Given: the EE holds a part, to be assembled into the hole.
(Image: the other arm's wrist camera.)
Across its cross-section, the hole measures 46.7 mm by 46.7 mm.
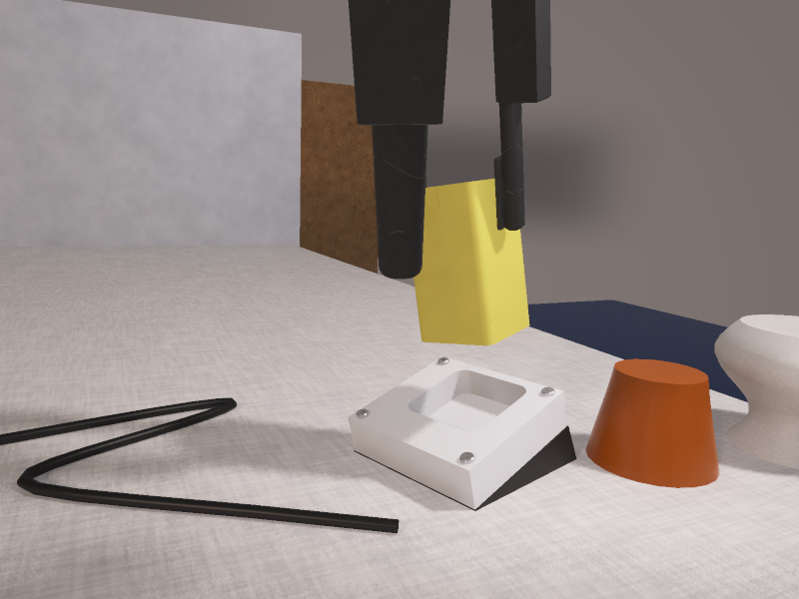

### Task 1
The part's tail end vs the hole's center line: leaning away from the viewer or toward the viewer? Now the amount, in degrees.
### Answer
Away, 12 degrees
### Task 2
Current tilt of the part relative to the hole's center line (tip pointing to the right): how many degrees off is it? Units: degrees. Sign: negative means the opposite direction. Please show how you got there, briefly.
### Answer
Tip at (475, 333)
50 mm back along its center line: (464, 229)
If it were straight, that would be at (462, 233)
The difference has a component of 2.5 px to the right
At about 2.19 px/mm, that's 2.5 / 2.19 = 1.1 mm
Its tail end leans asin(1.1 / 50) = 1° that way, so its tip points to the left
=> -1
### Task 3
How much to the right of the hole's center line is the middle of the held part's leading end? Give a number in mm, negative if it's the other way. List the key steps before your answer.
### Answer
Tip at (475, 333), hole at (466, 398)
Gap along the axis ≈ 36.8 mm
Pushed straight in, it lands at (484, 399)
Its miss has a component of 17.6 px to the right
Scale that way ≈ 1.99 px/mm
Offset = 17.6 / 1.99 = 8.8 mm
=> 8.8
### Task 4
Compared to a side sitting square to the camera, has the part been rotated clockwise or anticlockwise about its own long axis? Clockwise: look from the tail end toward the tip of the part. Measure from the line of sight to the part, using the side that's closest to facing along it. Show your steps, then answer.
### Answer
Across its tip, its midline runs from (442, 331) to (512, 334)
Square to the camera, that would run from (434, 337) to (517, 328)
So it's rolled about 33° clockwise
=> Clockwise
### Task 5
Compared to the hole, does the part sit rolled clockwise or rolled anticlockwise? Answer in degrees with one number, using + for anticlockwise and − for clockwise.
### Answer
8
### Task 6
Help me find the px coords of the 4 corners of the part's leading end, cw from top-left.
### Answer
(418, 341), (463, 322), (532, 324), (490, 346)
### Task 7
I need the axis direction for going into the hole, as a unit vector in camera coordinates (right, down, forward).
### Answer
[0.17, 0.92, 0.36]
